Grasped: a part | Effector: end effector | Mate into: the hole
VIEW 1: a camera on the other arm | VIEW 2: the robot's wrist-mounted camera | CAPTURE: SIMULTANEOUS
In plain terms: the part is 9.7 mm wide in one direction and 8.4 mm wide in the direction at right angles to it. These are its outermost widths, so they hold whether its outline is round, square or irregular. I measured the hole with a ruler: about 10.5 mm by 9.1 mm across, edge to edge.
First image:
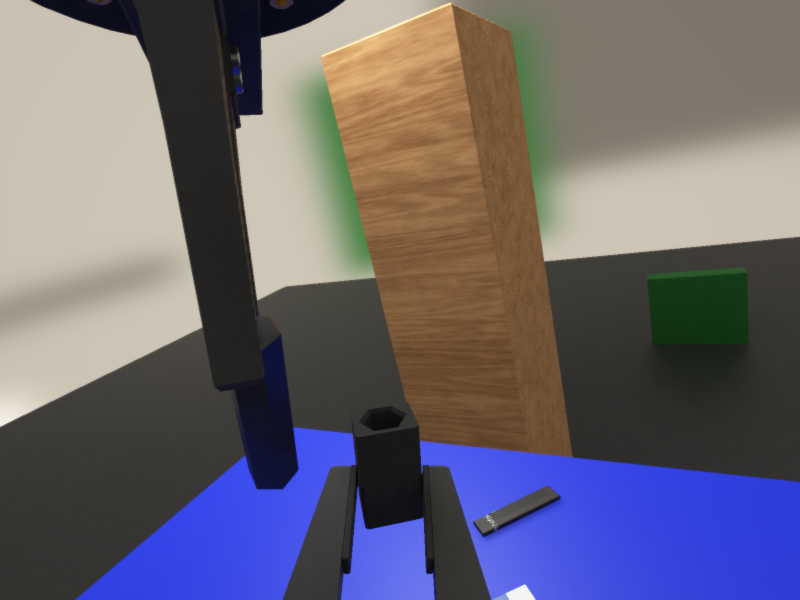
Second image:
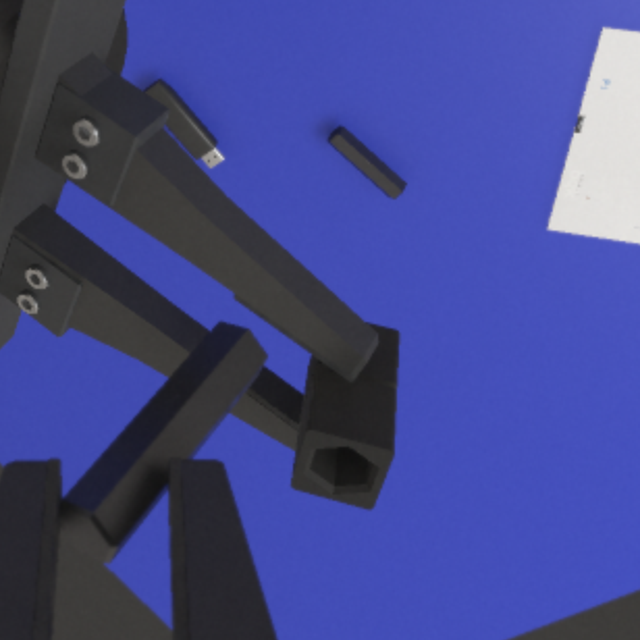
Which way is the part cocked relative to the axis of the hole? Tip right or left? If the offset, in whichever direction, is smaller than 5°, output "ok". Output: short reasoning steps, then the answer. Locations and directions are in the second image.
Tip at (241, 345)
30 mm back along its center line: (114, 497)
If it were straight, that would be at (198, 531)
The difference has a component of 90.6 px left
At about 8.38 px/mm, that's 90.6 / 8.38 = 10.8 mm
Its back end leans asin(10.8 / 30) = 21° that way, so its tip points right
Answer: right

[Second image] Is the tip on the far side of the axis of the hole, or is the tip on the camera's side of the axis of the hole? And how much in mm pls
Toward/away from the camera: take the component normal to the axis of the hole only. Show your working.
The second image: tip at (241, 345), hole at (340, 470)
The first image: tip at (274, 471), hole at (383, 417)
Let g be the gap along the axis, d the offset away from the second image's camera, and s the offset to the right in the second image
s ≈ -17.3 mm
In the second image it looks -14.4 mm out along the axis: 0.79 g + 0.61 d + 0.04 s = -14.4
In the first image it looks -22.4 mm across the axis (right is positive): 0.98 d - 0.21 s = -22.4
Solving: g = 3.2 mm, d = -26.6 mm
Answer: camera's side, 26.6 mm

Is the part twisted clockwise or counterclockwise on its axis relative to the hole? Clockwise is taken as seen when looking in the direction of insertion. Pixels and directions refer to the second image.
clockwise
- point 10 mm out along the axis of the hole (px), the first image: (380, 381)
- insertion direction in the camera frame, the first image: [0.07, 0.96, 0.27]
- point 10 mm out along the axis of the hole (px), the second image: (335, 526)
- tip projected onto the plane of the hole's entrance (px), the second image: (244, 329)
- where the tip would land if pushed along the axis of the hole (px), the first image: (276, 485)

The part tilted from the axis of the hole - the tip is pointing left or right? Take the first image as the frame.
left

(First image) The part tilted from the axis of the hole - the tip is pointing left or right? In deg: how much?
left, 2°

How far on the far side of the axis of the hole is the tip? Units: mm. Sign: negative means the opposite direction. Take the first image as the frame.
-19.6

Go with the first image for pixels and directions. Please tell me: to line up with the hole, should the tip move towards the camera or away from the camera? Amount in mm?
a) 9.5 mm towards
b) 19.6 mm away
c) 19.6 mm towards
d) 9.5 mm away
b
